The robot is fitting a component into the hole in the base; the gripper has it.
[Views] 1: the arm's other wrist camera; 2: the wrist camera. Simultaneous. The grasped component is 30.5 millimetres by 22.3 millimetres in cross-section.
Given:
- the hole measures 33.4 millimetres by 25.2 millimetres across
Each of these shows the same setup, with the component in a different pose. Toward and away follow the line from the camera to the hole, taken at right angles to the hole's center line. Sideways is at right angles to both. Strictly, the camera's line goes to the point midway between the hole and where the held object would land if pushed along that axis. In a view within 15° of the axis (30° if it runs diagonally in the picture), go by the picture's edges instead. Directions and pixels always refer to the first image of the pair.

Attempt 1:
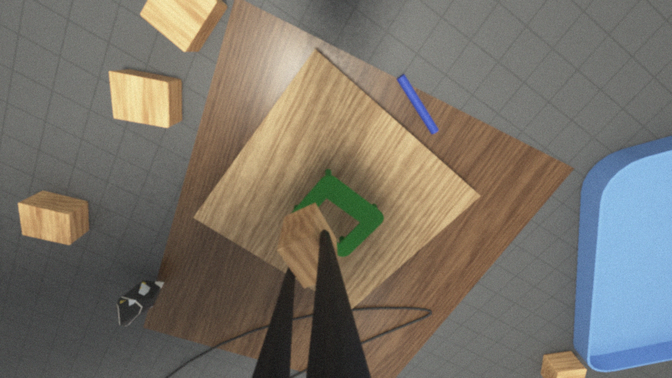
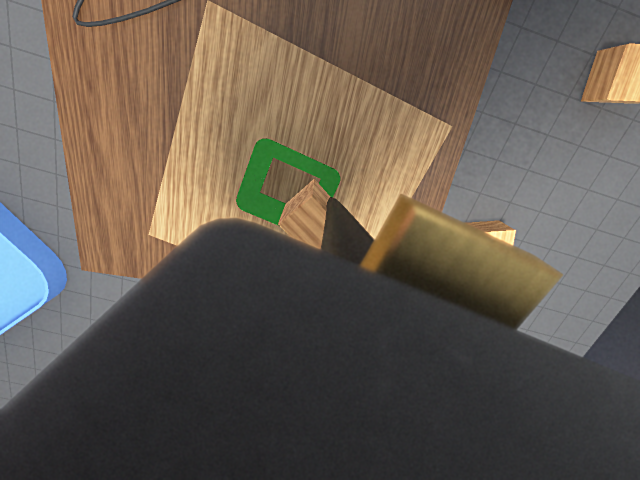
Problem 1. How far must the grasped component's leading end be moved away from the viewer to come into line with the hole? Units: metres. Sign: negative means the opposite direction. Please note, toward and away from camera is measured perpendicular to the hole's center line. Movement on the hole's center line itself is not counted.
0.013
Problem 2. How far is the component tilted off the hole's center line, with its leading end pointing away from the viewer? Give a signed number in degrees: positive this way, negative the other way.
0
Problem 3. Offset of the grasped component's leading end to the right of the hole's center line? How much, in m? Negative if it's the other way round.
-0.016
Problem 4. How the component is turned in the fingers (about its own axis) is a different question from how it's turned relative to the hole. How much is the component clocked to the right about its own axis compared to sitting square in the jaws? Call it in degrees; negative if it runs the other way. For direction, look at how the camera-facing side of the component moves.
24
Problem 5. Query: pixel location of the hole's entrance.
(333, 222)
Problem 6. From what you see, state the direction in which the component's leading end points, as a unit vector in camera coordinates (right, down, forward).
[-0.01, -0.42, 0.91]
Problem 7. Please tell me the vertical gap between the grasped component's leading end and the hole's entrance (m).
0.027 m

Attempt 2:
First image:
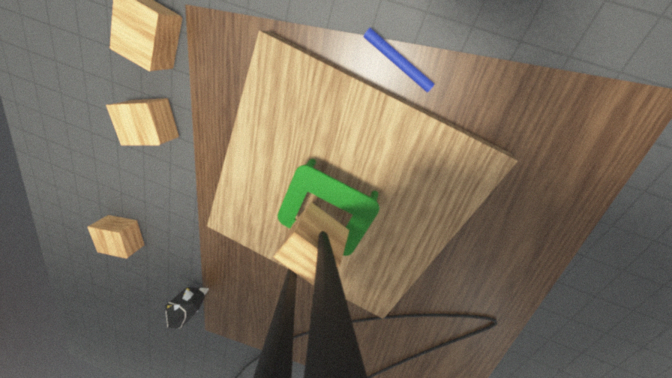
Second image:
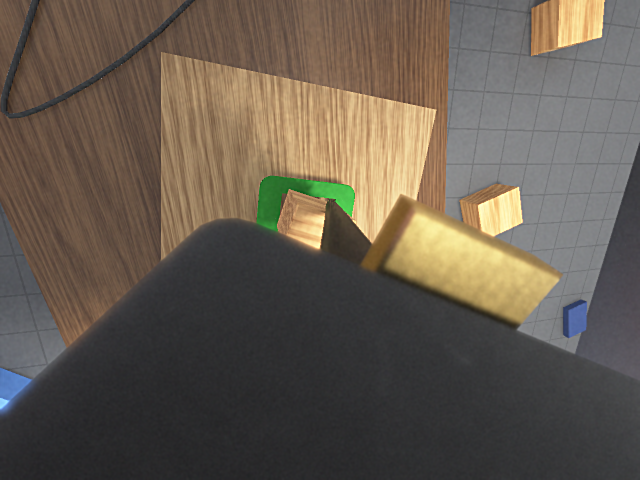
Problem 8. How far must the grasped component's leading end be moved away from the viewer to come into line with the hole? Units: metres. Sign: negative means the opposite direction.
-0.002
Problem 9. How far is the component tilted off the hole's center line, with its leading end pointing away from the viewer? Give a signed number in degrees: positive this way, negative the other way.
2
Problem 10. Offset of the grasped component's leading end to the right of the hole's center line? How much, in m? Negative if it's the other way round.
0.002
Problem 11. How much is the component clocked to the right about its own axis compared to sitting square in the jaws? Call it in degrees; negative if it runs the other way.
-3
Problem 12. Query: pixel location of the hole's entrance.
(322, 217)
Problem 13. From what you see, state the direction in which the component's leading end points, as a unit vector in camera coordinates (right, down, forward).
[0.20, -0.41, 0.89]
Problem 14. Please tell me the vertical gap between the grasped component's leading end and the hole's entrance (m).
0.007 m

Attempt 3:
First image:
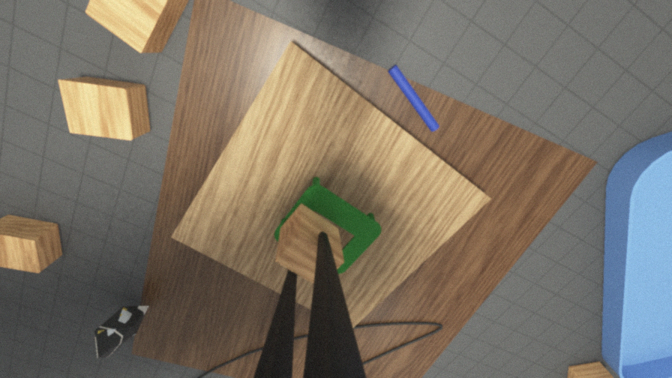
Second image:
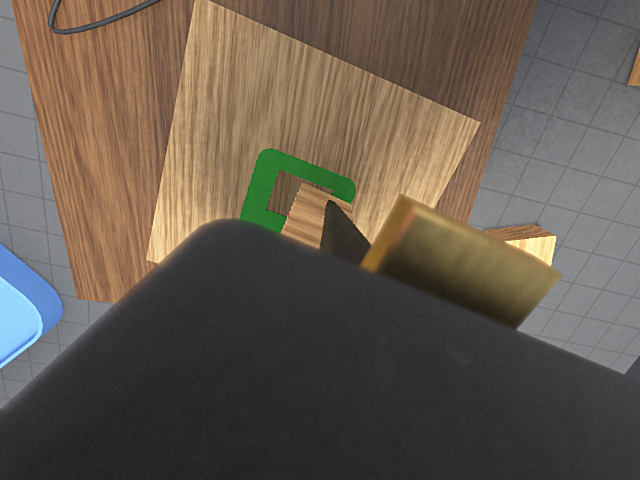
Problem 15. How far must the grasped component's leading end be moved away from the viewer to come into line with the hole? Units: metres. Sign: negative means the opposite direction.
0.008
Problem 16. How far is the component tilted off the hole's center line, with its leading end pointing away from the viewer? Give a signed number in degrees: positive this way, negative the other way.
1
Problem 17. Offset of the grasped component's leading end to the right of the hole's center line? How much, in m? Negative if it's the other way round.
-0.010
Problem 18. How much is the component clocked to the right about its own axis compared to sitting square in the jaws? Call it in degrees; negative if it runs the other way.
0
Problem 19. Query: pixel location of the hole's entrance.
(324, 236)
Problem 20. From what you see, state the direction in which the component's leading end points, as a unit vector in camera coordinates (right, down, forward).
[-0.06, -0.40, 0.92]
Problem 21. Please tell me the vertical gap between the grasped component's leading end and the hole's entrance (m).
0.001 m

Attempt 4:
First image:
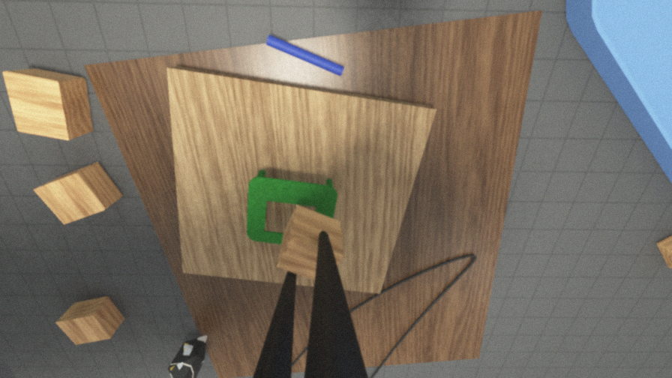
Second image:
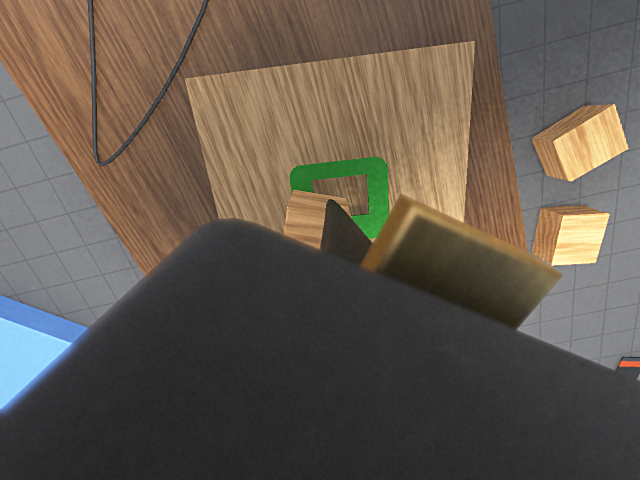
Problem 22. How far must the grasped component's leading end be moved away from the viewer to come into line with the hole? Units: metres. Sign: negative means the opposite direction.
0.004
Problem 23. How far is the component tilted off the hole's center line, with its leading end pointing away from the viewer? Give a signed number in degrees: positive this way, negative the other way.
1
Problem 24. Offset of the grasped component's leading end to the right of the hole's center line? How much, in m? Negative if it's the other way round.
0.015
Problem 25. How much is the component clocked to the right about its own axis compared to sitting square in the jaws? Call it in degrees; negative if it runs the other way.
-15
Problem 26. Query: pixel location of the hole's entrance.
(289, 219)
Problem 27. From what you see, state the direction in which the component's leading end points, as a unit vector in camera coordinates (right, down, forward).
[-0.01, -0.42, 0.91]
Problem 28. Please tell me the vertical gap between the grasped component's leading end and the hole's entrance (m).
0.011 m

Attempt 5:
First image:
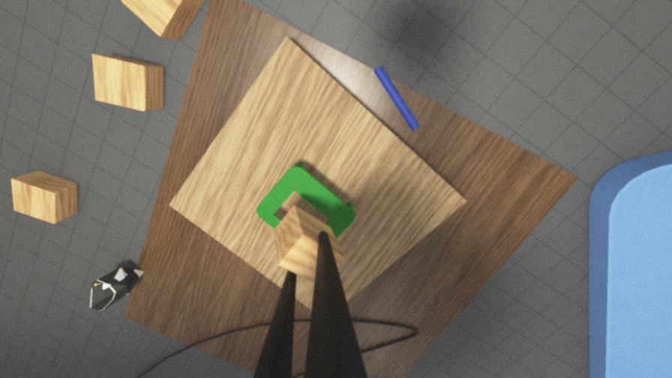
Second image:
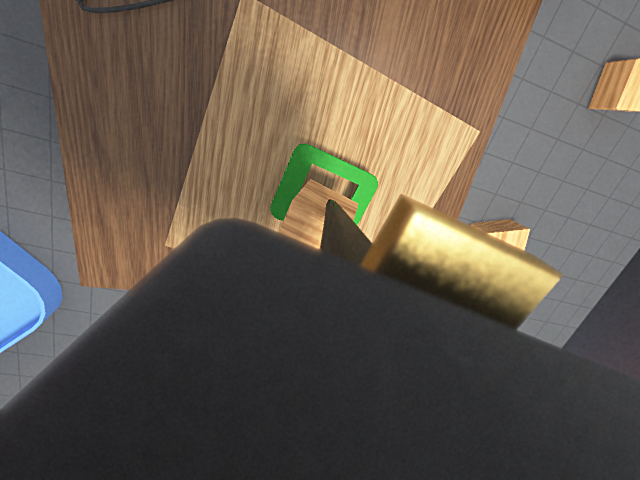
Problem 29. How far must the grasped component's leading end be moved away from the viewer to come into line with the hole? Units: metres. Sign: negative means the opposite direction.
0.003
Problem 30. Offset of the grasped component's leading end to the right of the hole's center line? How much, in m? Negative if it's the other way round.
0.003
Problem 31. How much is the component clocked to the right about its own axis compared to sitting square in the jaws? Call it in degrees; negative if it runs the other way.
1
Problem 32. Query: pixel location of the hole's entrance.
(301, 217)
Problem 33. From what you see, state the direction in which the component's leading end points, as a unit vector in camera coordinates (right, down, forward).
[-0.24, -0.38, 0.89]
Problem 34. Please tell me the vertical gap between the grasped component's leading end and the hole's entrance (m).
0.020 m
